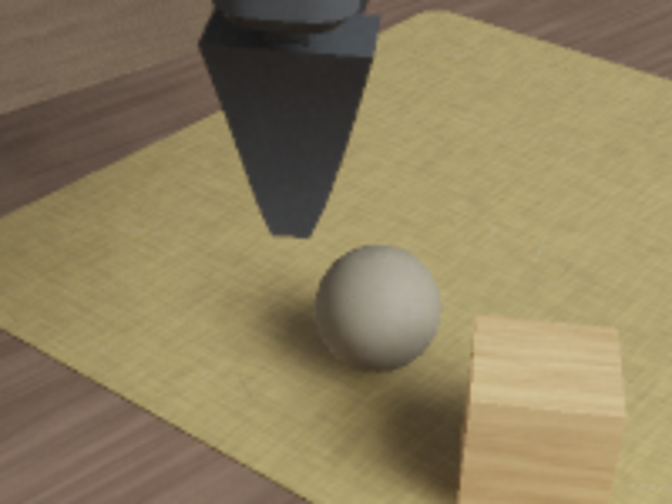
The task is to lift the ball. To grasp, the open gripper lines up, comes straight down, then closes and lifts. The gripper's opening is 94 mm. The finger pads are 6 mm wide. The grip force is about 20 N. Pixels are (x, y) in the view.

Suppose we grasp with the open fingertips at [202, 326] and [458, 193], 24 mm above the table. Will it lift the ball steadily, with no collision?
No.
